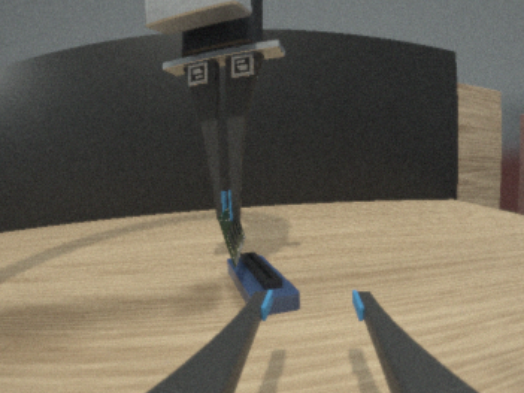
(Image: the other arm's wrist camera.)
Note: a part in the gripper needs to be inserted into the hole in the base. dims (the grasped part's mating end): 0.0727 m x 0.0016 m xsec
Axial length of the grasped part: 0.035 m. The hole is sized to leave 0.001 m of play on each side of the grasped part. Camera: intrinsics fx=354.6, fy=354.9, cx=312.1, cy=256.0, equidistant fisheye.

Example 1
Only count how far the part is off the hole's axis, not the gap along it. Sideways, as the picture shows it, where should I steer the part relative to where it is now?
Further right
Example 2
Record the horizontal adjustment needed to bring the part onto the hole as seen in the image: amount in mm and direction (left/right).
13.3 mm right
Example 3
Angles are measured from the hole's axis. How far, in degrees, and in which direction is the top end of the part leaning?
14° to the left
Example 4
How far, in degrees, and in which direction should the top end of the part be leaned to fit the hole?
14° to the right
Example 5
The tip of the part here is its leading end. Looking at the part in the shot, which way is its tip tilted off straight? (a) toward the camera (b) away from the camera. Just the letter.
b
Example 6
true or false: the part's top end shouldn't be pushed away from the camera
false
